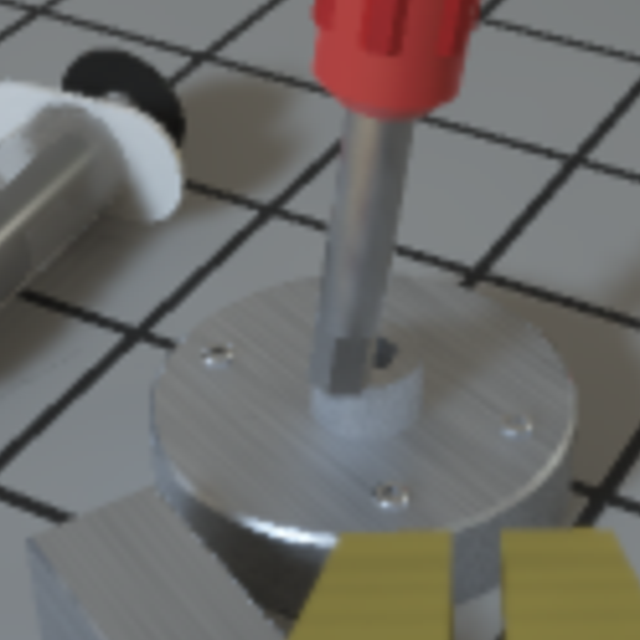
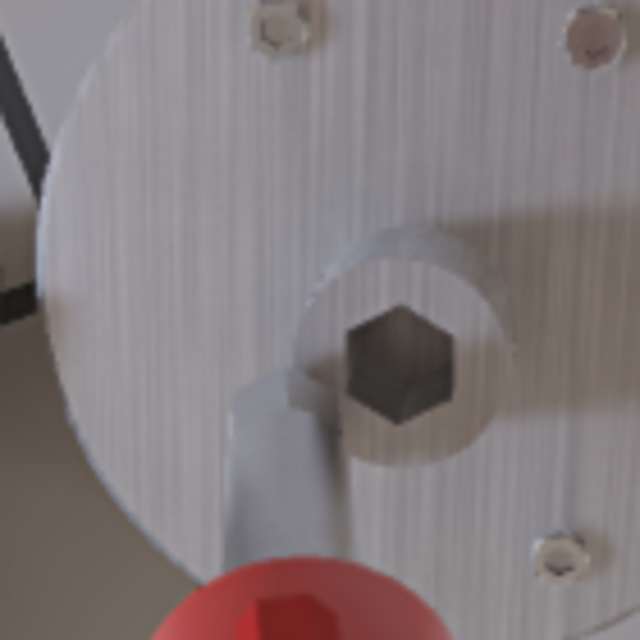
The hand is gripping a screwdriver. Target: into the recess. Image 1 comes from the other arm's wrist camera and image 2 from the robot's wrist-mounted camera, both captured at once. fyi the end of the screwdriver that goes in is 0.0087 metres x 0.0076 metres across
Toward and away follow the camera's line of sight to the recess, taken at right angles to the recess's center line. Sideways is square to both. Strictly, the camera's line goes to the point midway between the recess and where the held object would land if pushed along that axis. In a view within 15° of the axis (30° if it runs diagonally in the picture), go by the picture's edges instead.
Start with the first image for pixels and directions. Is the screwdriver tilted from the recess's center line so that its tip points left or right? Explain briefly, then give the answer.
Tip at [338, 383]
50 mm back along its center line: [391, 44]
If it were straight, that would be at [330, 58]
The difference has a component of 62.1 px right
At about 8.39 px/mm, that's 62.1 / 8.39 = 7.4 mm
Its rear end leans asin(7.4 / 50) = 9° that way, so its tip points left
Answer: Left
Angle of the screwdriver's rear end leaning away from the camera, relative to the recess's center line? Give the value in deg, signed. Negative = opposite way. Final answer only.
5
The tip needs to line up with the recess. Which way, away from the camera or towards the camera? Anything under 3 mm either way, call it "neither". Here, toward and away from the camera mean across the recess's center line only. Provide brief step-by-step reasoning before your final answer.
The first image: tip at [338, 383], recess at [366, 352]
The second image: tip at [284, 418], recess at [399, 365]
Let g be the gap along the axis, d the offset away from the first image's camera, and s the offset to the right in the first image
s ≈ -3.9 mm
In the first image it looks -4.2 mm out along the axis: 0.78 g + 0.62 d + 0.01 s = -4.2
In the second image it looks 6.3 mm out along the axis: 0.31 g - 0.88 d + 0.35 s = 6.3
Solving: g = 1.2 mm, d = -8.3 mm
Answer: Away
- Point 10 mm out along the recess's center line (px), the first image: [365, 294]
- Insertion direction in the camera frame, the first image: [-0.01, 0.81, 0.59]
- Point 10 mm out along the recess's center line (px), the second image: [384, 409]
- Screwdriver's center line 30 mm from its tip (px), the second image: [294, 589]
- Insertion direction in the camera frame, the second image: [0.15, -0.43, 0.89]
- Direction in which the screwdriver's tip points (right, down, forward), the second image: [-0.02, -0.45, 0.89]
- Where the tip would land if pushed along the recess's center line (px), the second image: [286, 413]
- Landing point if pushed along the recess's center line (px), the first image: [338, 390]
